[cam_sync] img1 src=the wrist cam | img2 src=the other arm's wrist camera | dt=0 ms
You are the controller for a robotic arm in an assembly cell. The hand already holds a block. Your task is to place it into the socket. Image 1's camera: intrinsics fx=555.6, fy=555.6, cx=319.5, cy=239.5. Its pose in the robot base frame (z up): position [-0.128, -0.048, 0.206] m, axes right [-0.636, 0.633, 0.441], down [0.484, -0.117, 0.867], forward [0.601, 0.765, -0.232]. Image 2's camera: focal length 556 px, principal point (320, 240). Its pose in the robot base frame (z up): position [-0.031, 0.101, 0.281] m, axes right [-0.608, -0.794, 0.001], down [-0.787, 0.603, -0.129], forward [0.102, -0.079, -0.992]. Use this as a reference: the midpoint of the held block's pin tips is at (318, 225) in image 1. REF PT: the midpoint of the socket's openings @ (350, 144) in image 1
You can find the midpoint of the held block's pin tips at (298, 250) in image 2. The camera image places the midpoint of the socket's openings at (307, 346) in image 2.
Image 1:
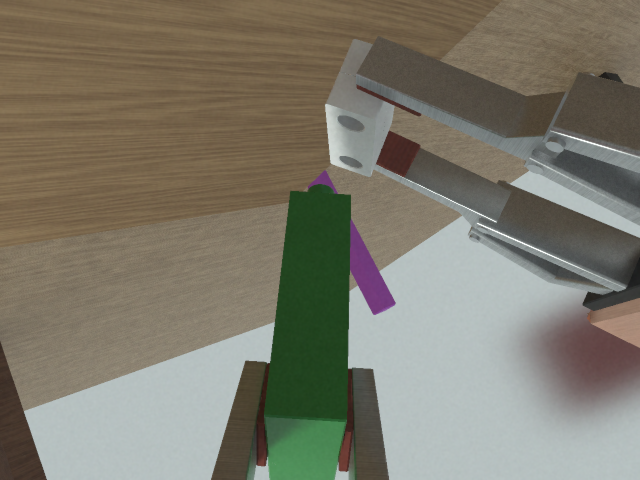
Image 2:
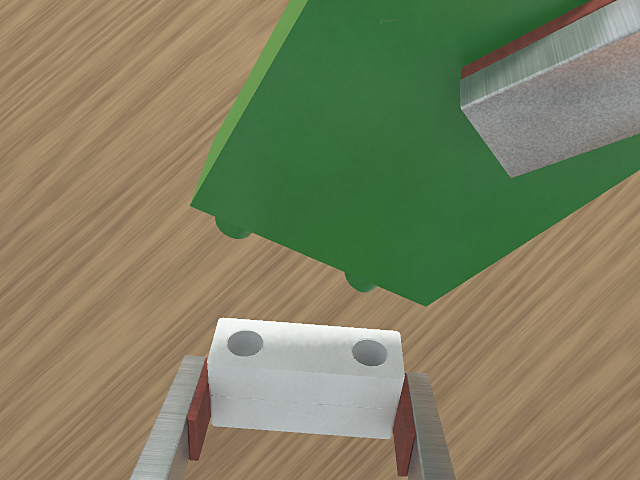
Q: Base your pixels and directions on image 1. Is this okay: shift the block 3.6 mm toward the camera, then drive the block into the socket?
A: No. Swing the block's rear end 14° left and 29° away from the camera, pivoting on its leading end. Then make that move, and guide it straight in.
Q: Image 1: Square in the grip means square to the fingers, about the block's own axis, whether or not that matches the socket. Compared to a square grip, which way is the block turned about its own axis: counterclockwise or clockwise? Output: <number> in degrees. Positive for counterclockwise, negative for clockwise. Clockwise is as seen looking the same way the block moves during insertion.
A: 0
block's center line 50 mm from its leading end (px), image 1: (309, 359)
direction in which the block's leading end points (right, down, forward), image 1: [0.05, -0.76, 0.64]
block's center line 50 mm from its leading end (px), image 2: (441, 101)
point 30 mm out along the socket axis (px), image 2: (314, 251)
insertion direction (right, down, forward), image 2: [-0.07, 0.82, 0.57]
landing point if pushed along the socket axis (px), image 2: (293, 345)
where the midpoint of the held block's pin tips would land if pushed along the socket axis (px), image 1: (350, 148)
